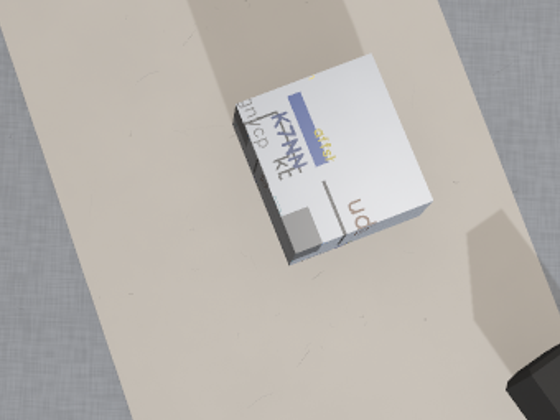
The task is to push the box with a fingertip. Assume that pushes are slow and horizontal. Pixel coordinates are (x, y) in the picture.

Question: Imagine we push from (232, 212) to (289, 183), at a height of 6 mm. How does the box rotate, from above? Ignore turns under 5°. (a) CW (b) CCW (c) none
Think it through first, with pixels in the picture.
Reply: In the picture, it goes mostly right.
The center of mass is at (329, 161). Projected to the push's height, it's at (326, 168).
The push's line passes through the center of mass.
Pushing right, through the center of mass, slides it with almost no turn.
Answer: c
